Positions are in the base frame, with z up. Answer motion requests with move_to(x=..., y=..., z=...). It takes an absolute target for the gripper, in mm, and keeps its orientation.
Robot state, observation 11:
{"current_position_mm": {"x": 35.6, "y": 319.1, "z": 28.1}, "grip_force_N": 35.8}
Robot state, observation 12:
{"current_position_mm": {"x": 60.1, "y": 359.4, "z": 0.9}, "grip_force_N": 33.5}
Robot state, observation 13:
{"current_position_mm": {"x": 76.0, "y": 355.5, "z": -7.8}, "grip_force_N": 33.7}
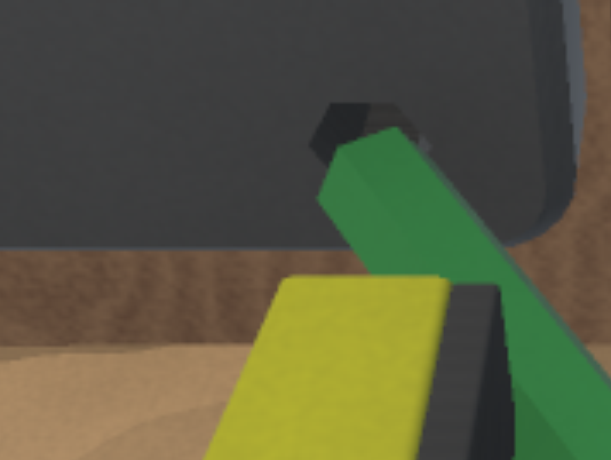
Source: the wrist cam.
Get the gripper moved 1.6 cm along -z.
move_to(x=76.0, y=355.5, z=-23.8)
